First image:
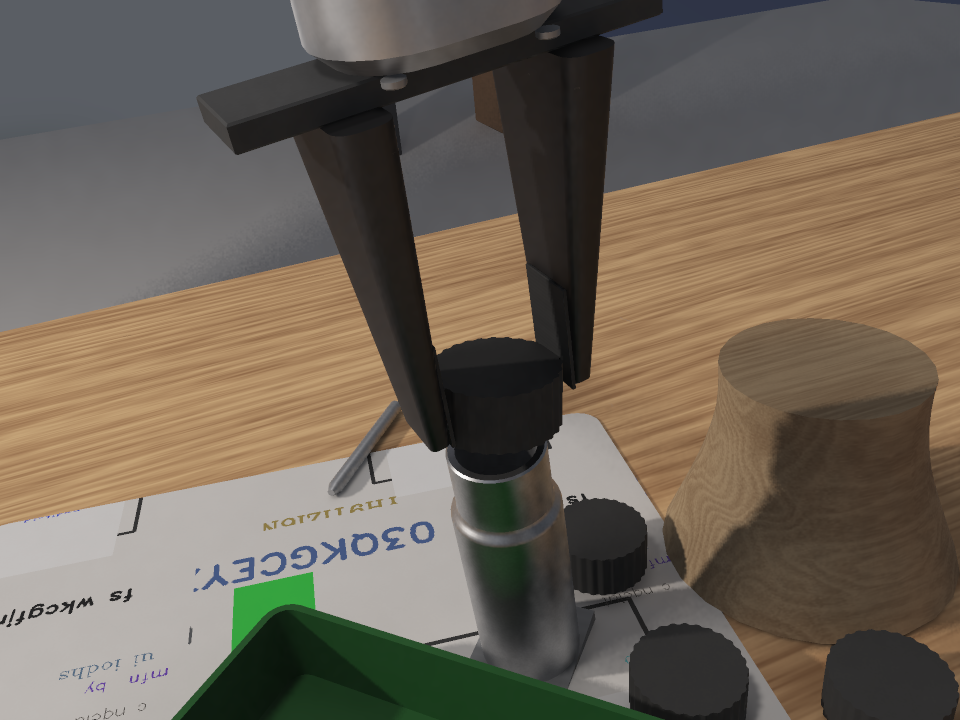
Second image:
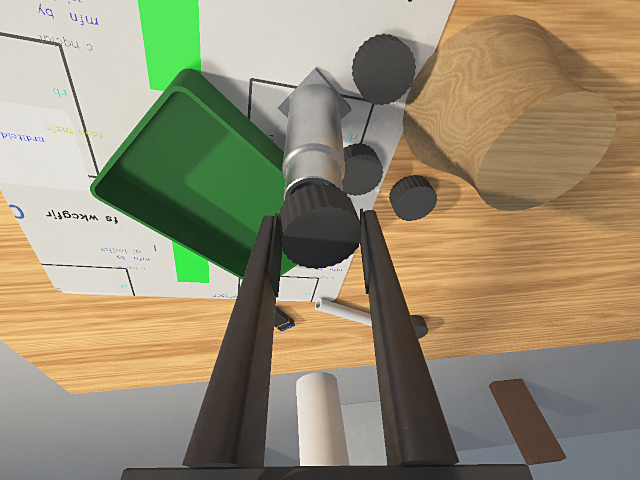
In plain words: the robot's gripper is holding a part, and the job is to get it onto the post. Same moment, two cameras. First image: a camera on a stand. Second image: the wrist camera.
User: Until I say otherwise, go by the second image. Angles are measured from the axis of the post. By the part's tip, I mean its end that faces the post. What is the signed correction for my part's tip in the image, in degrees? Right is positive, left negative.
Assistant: 9°

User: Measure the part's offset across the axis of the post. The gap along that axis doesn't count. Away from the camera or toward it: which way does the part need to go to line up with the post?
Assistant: toward

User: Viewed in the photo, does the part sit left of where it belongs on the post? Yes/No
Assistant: No

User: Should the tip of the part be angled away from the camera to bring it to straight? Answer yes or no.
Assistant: no

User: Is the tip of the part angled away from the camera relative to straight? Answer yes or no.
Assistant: yes
